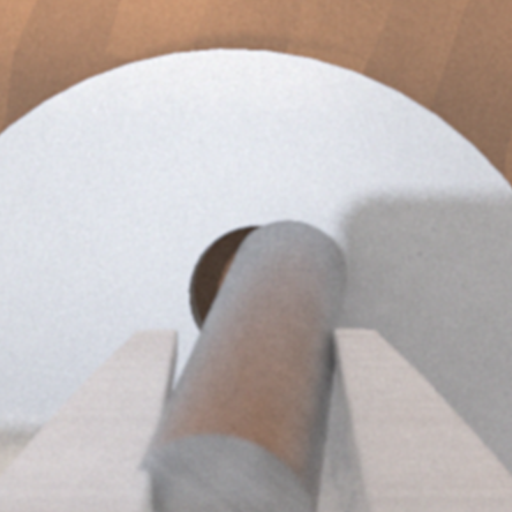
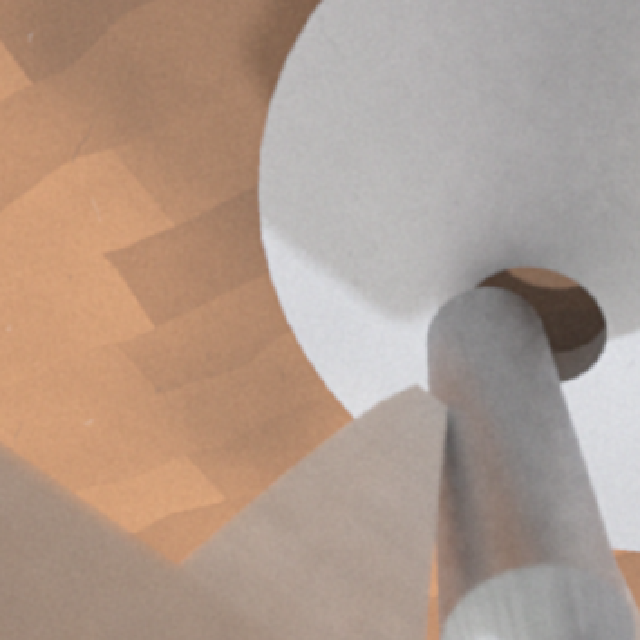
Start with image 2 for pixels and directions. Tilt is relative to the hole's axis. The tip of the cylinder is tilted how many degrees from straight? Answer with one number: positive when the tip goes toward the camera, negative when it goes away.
-14.7°
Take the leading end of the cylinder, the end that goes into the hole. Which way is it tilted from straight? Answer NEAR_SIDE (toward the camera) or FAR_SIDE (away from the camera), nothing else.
FAR_SIDE
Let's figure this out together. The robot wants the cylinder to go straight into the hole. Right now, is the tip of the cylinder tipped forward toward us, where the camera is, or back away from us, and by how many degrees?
Back away from us, 14.7 degrees.
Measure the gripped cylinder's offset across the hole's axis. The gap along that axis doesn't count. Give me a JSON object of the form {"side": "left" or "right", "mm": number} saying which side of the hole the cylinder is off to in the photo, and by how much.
{"side": "left", "mm": 6.1}
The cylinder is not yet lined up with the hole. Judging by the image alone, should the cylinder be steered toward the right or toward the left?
Toward the right
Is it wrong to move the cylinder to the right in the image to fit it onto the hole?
No
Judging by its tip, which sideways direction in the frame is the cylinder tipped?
Left
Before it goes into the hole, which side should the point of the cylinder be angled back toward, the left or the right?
It should be angled back toward the right.
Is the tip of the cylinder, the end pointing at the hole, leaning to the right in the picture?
No
